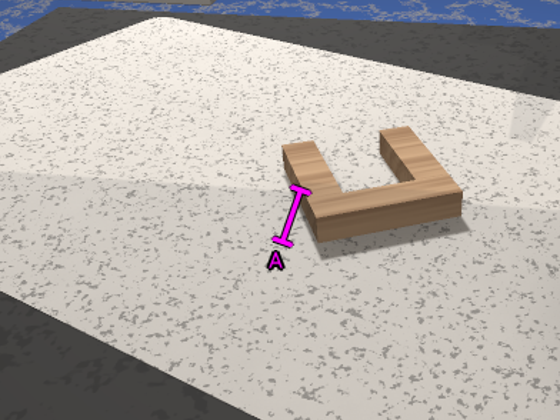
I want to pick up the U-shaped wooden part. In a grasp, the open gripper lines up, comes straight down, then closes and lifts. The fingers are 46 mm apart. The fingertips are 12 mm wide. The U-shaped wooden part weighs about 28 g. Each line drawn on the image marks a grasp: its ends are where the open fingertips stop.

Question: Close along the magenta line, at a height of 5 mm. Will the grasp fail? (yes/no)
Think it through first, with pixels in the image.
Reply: Open fingertips: (282, 241) and (300, 190)
Way in: a finger hits the U-shaped wooden part at (295, 174).
Answer: yes
